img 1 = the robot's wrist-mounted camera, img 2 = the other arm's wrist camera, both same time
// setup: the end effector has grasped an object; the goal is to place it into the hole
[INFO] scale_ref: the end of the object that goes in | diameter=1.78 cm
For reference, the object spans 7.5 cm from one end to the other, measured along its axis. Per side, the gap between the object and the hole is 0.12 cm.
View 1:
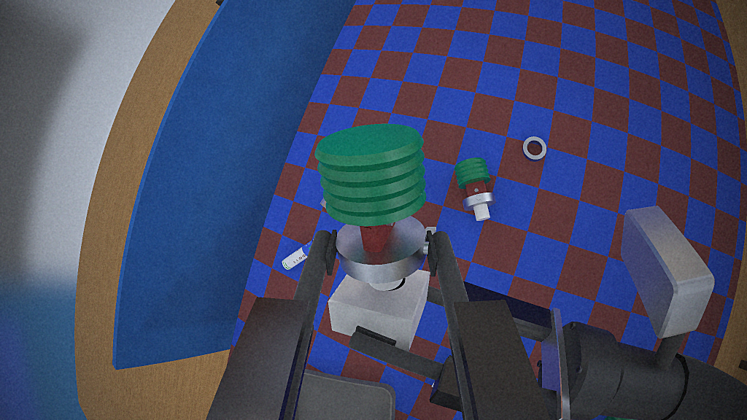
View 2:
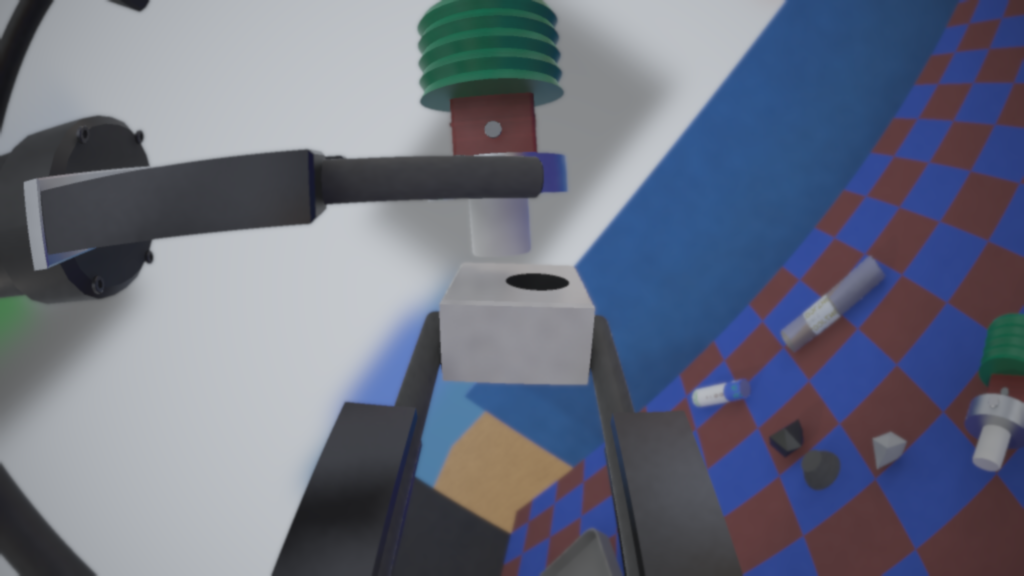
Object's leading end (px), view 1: (385, 279)
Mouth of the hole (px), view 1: (387, 278)
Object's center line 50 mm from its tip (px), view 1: (374, 192)
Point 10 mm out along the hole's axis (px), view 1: (387, 264)
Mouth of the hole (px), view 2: (537, 281)
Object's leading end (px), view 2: (502, 252)
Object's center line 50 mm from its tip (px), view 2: (491, 90)
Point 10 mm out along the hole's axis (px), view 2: (538, 250)
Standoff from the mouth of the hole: 9.4 mm
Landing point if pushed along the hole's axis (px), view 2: (501, 282)
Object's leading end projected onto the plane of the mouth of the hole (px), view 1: (385, 292)
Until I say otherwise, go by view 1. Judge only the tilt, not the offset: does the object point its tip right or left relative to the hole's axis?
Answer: Right
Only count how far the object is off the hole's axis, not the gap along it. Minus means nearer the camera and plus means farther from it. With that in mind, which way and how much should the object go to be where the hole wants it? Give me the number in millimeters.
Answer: +11.5 mm
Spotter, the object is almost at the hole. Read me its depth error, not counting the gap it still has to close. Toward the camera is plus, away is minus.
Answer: +11.5 mm
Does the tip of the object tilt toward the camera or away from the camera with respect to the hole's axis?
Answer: Away
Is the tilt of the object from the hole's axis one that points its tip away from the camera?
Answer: Yes
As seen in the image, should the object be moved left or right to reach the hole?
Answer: Right
